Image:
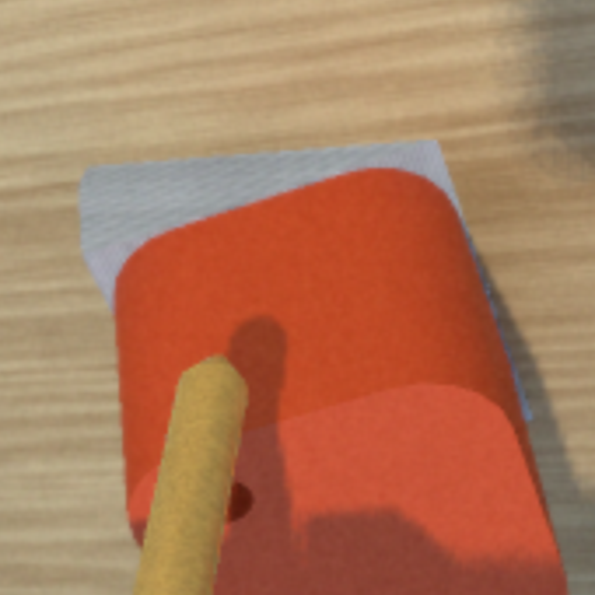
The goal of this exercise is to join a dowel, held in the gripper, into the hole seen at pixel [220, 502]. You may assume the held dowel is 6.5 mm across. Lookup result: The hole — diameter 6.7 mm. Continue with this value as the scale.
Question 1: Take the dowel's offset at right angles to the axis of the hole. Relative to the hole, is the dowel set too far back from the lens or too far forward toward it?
Too far forward toward the lens, 25 mm.

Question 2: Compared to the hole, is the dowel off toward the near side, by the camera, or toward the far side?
Toward the near side, 25 mm.

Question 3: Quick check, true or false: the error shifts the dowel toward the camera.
True

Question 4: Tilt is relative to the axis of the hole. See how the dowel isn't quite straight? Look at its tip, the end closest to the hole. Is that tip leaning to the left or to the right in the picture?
Right

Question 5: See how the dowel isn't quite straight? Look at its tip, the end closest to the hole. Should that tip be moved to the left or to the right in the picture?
Left

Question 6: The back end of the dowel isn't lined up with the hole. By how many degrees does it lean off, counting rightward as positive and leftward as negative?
-12°

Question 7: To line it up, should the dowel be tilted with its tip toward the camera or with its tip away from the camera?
Tilt it 2° with its tip toward the camera.

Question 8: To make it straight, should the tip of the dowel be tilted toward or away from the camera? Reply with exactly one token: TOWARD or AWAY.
TOWARD
